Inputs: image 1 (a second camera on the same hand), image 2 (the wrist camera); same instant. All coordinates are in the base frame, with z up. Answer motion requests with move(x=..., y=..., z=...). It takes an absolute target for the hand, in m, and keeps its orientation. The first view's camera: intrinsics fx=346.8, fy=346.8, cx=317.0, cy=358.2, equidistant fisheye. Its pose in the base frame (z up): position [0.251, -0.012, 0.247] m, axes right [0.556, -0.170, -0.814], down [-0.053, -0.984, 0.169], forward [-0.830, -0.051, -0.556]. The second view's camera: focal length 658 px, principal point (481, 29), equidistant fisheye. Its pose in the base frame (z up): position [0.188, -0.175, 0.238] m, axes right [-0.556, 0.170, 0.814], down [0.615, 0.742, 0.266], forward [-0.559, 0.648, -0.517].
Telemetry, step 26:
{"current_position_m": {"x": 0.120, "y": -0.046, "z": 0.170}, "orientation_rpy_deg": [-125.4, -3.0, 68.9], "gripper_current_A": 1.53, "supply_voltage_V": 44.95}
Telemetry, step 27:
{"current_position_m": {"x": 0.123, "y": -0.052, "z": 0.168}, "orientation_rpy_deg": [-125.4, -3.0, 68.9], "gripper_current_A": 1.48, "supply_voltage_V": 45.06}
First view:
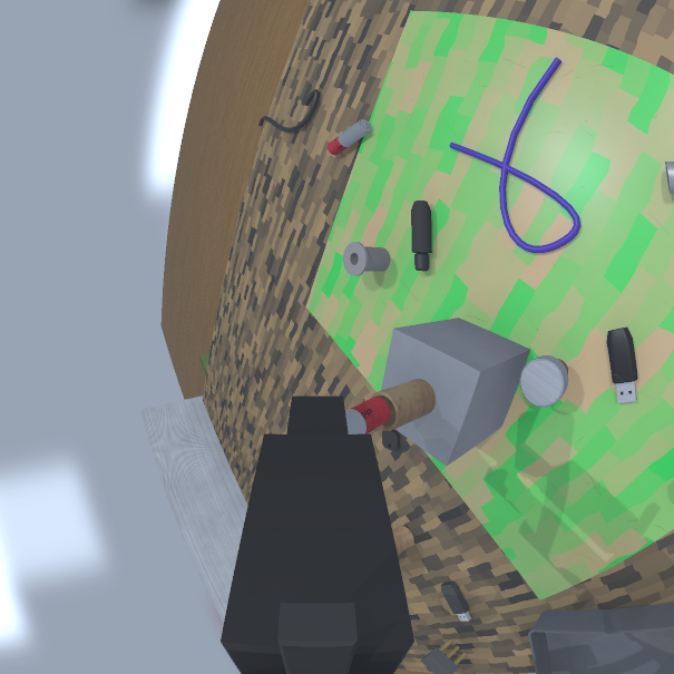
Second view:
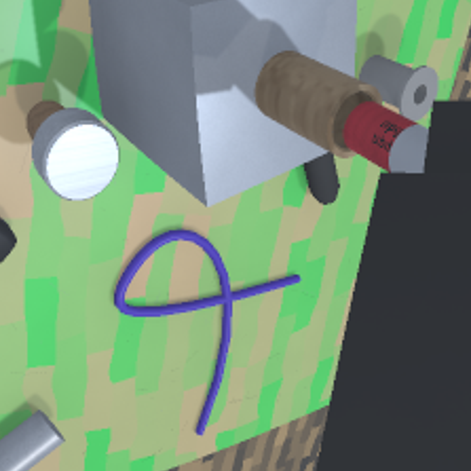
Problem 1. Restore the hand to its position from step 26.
move(x=0.120, y=-0.046, z=0.170)

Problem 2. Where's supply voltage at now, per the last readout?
45.06 V

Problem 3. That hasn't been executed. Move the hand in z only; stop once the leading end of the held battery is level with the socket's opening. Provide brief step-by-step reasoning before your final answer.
Now at {"x": 0.123, "y": -0.052, "z": 0.168}
Move by {"x": 0.000, "y": 0.000, "z": -0.002}
x: 0.123 + 0.000 = 0.123
y: -0.052 + 0.000 = -0.052
z: 0.168 - 0.002 = 0.166
Answer: move(x=0.123, y=-0.052, z=0.166)
